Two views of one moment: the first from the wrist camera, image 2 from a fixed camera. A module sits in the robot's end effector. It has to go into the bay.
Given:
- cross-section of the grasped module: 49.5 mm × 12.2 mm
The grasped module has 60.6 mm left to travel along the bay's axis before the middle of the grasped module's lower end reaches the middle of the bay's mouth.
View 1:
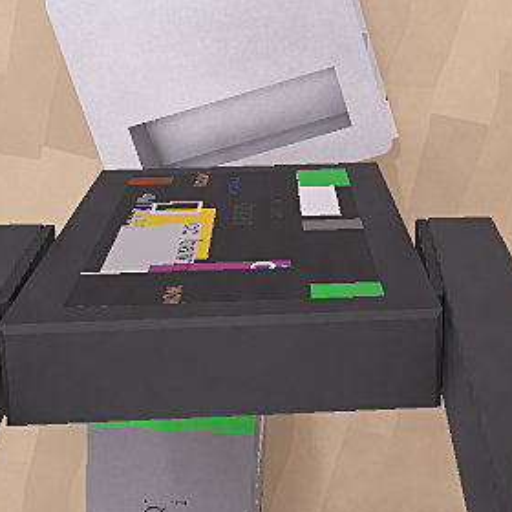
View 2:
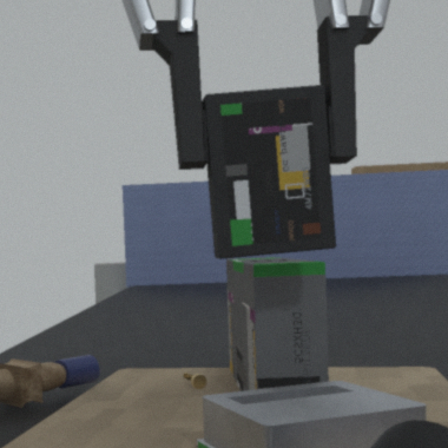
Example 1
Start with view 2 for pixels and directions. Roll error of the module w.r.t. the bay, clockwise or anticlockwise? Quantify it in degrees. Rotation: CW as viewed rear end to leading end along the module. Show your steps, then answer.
Across its leading end, its midline runs from (218, 258) to (330, 248)
Matched to the bay, that would run from (223, 259) to (323, 248)
So it's rolled about 16° clockwise
Answer: clockwise, 16°

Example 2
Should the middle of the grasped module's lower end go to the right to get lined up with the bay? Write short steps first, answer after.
Leading end at (274, 253), bay at (290, 394)
Gap along the axis ≈ 60.6 mm
Pushed straight in, it lands at (279, 395)
Its miss has a component of 11.5 px to the left
Scale that way ≈ 2.37 px/mm
Offset = 11.5 / 2.37 = 4.9 mm
Answer: yes

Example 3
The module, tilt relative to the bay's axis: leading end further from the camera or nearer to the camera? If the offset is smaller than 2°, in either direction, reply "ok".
ok

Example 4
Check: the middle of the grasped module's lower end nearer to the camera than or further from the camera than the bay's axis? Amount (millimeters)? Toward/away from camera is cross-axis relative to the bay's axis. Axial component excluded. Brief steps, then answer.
View 2: leading end at (274, 253), bay at (290, 394)
View 1: leading end at (241, 197), bay at (240, 126)
Let g be the gap along the axis, d the offset away from view 2's camera, and s the offset to the right in view 2
s ≈ -4.9 mm
In view 2 it looks 58.9 mm out along the axis: 0.98 g + 0.2 d = 58.9
In view 1 it looks 12.0 mm out along the axis: 0.24 g + 0.96 d + 0.13 s = 12.0
Solving: g = 60.5 mm, d = -2.0 mm
Answer: nearer, 2.0 mm

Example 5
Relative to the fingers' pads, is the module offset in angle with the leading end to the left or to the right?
right

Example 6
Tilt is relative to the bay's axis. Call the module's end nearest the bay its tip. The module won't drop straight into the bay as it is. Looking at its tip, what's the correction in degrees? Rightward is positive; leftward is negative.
-3°

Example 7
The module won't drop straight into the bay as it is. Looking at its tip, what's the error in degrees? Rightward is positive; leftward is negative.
+3°
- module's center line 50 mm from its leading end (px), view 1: (231, 307)
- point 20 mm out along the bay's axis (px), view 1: (233, 147)
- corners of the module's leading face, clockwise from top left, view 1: (107, 173), (371, 165), (372, 220), (111, 229)
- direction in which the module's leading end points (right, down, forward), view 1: [-0.06, -0.20, 0.98]
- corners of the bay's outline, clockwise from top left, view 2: (226, 397), (334, 385), (354, 391), (243, 404)
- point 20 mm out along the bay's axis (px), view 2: (289, 348)
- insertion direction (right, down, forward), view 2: [0.04, 1.00, 0.05]
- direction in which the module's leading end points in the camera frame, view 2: [0.09, 0.99, 0.06]
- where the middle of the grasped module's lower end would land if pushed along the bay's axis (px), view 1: (261, 123)
